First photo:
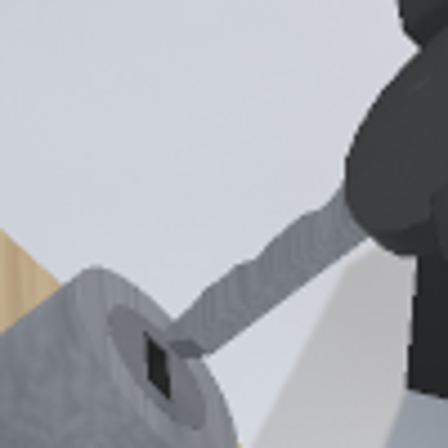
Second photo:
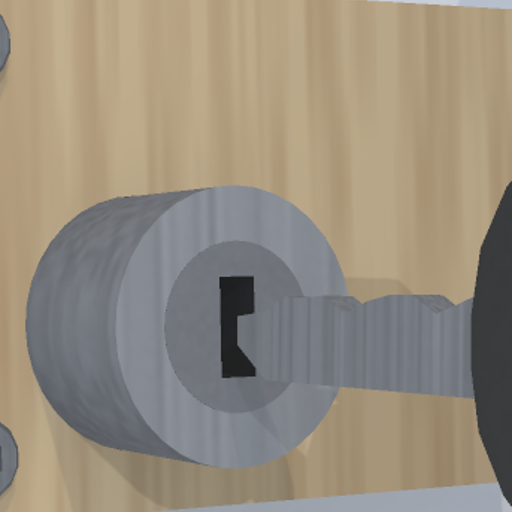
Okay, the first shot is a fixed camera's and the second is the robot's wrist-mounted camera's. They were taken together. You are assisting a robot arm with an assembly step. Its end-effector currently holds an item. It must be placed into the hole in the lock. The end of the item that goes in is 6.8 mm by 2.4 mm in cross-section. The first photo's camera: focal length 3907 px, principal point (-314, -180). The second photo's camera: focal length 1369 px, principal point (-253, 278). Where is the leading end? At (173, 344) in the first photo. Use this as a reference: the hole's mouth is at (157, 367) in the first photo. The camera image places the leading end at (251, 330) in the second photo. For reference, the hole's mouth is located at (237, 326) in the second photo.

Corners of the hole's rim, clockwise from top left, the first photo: (143, 331), (167, 352), (171, 403), (147, 381)
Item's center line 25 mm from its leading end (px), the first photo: (396, 177)
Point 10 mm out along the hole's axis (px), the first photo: (245, 301)
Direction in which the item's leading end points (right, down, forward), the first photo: [-0.70, 0.61, 0.36]
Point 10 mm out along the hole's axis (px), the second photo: (336, 330)
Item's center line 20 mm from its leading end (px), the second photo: (482, 339)
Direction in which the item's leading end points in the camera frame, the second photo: [-0.32, 0.01, 0.95]
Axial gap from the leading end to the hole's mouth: 3 mm
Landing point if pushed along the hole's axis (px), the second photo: (227, 329)
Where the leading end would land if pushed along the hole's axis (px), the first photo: (150, 361)

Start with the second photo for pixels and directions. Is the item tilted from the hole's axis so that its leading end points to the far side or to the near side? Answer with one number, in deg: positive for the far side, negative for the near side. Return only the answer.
0

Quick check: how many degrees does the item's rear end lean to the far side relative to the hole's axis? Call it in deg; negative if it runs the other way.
0

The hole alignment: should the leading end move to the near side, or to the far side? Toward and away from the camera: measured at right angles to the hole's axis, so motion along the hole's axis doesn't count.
Far side

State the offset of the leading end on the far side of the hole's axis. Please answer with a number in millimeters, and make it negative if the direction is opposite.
-1

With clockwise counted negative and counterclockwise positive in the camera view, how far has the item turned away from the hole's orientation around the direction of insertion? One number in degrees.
-2°

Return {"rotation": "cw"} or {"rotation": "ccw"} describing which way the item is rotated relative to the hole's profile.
{"rotation": "cw"}
